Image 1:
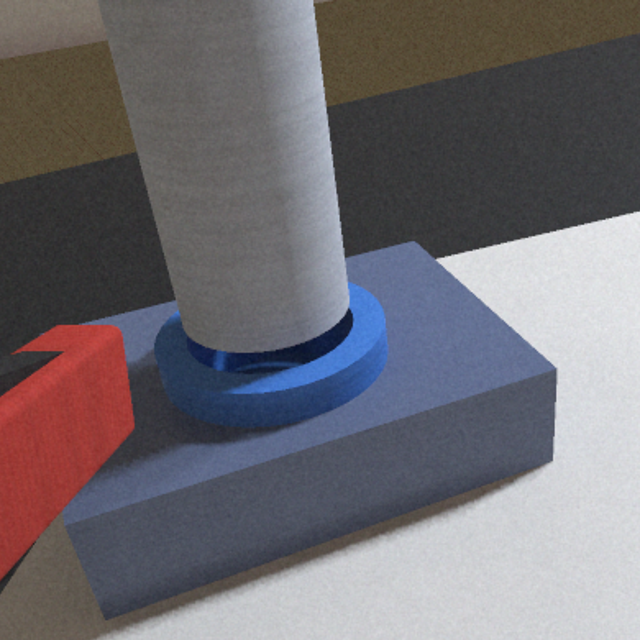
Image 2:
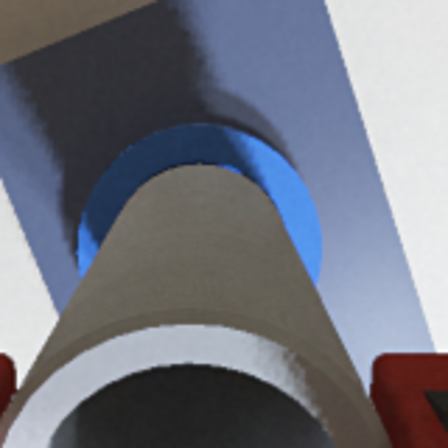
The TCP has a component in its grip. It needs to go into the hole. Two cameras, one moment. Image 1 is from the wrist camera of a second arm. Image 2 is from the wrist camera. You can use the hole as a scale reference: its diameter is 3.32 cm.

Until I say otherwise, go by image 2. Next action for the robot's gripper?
It's lined up and straight, so guide it straight in.
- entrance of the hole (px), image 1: (270, 327)
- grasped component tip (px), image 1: (266, 307)
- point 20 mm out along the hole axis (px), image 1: (252, 234)
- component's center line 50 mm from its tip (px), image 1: (214, 35)
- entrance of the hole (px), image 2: (199, 252)
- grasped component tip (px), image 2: (199, 256)
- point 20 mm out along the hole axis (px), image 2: (198, 270)
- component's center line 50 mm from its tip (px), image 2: (197, 312)
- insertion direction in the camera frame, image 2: [0.02, -0.32, 0.95]
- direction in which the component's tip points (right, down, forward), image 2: [0.02, -0.32, 0.95]
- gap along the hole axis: 4.4 mm
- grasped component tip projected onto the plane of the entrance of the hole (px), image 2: (199, 252)
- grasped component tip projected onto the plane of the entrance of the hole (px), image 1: (270, 327)
